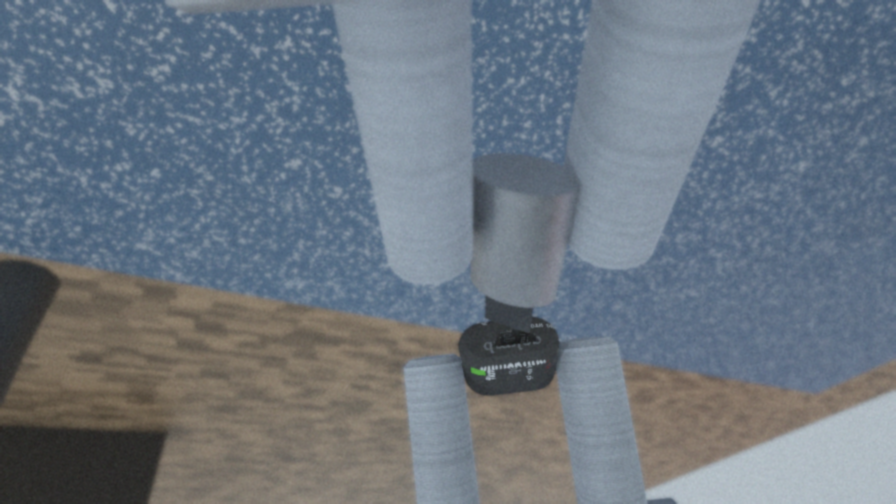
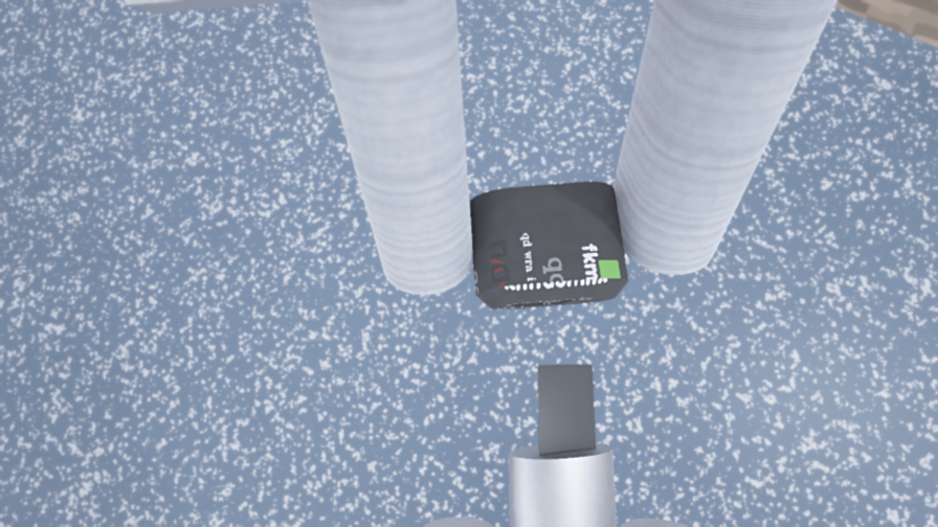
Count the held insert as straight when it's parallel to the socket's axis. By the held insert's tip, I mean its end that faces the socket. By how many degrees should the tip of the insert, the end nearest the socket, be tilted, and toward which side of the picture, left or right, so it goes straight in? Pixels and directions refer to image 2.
5° to the left
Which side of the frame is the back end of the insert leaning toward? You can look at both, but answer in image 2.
Left
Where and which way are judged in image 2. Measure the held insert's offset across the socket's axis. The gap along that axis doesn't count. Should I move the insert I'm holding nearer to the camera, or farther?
I should move it farther.
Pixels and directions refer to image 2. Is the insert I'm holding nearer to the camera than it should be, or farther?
It's nearer than it should be.
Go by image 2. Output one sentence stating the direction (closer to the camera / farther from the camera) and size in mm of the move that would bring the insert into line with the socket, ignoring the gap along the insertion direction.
Move it 0.8 mm farther from the camera.
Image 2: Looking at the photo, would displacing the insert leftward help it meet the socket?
Yes
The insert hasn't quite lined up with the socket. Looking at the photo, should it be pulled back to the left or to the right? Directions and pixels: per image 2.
It should be pulled back to the left.
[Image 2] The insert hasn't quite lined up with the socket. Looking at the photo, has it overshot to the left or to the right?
It has overshot to the right.
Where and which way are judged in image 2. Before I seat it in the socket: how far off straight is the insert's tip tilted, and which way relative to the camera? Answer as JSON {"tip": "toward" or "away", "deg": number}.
{"tip": "toward", "deg": 2}
